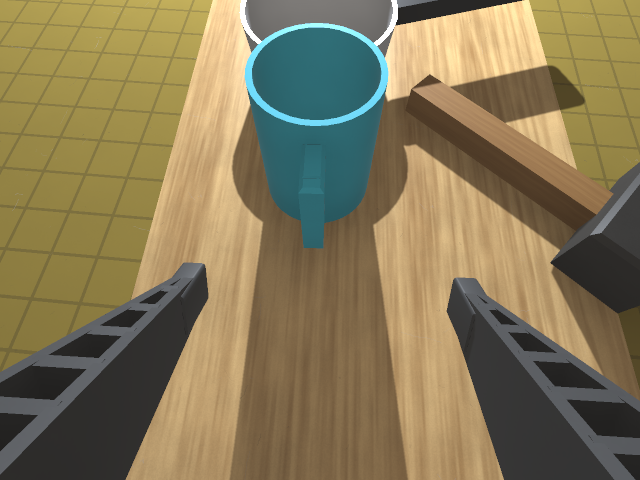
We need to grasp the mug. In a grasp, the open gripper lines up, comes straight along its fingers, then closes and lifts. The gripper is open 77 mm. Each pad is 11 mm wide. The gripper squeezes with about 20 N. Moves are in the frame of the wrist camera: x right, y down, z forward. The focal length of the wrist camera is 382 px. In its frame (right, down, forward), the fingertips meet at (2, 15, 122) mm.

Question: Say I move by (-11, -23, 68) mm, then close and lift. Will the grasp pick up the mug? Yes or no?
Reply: No
